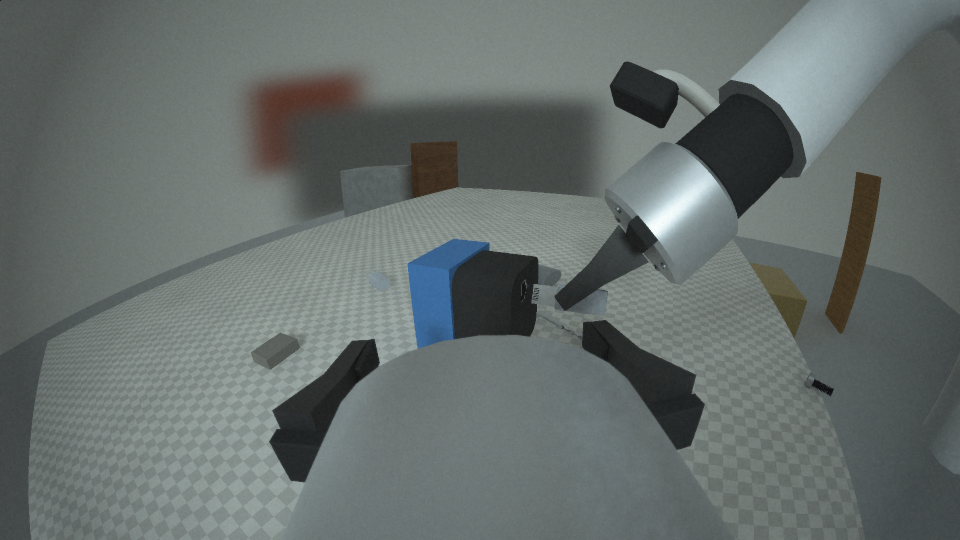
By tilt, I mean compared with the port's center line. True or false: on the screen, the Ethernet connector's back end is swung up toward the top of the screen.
True
